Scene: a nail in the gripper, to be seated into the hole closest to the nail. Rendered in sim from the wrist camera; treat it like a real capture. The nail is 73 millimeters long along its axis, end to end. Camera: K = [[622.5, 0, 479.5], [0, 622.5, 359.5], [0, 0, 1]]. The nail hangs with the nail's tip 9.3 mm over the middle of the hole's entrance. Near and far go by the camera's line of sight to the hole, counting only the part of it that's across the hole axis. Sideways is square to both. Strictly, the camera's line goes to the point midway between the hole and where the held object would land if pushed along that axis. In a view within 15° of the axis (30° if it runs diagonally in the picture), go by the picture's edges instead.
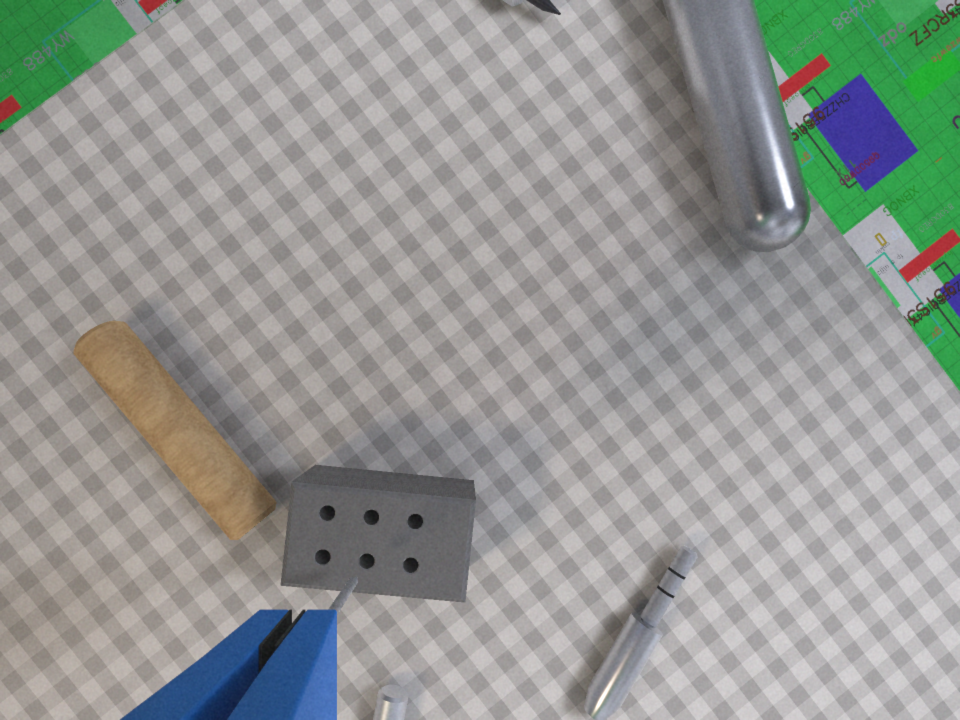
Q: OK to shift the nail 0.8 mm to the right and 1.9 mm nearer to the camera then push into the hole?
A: Not yet. Tilt the nail's back end 3° to the right, pivoting on its leading end. Then make that move, and push it straight in.

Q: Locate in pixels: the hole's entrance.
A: [366, 561]

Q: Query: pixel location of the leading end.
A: [356, 576]

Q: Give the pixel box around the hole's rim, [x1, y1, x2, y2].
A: [358, 553, 374, 569]

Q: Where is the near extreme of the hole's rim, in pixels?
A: [369, 554]

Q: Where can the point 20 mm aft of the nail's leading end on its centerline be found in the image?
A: [339, 602]

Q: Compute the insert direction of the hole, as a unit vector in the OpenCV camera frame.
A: [-0.03, 0.00, 1.00]

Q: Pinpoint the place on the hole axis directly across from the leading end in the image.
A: [361, 571]

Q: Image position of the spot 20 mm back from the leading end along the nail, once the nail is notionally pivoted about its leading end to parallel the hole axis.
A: [343, 603]
